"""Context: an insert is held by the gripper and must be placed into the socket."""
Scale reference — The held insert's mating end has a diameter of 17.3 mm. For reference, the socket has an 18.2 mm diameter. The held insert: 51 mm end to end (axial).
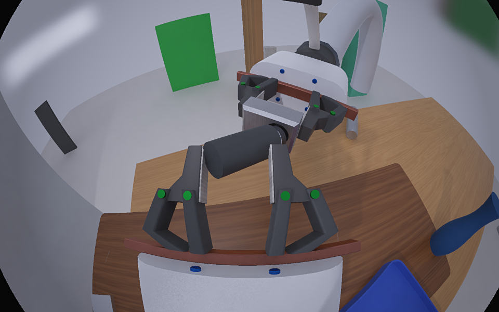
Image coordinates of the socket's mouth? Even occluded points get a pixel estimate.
(276, 133)
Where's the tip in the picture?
(276, 137)
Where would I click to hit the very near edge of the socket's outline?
(281, 125)
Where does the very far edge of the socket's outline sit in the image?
(272, 141)
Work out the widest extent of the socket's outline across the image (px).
25 px
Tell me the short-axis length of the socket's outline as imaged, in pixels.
18 px
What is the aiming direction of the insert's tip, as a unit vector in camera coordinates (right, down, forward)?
[0.72, -0.28, 0.63]
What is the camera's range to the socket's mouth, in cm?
12.4 cm
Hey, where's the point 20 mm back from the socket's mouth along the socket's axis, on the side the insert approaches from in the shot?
(265, 152)
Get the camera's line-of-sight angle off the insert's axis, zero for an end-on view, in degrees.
42°
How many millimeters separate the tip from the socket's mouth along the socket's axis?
4.6 mm
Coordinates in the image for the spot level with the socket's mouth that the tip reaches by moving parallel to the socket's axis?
(278, 134)
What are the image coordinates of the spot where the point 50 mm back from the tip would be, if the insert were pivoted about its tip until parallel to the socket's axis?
(241, 196)
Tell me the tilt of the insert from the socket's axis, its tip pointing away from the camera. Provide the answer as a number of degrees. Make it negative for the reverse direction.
+10
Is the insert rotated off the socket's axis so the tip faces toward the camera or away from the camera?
Away
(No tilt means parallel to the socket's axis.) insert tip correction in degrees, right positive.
-26
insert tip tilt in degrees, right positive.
26
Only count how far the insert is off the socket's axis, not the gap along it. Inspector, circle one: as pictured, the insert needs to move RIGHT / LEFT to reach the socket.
Left
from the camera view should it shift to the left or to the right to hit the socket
to the left
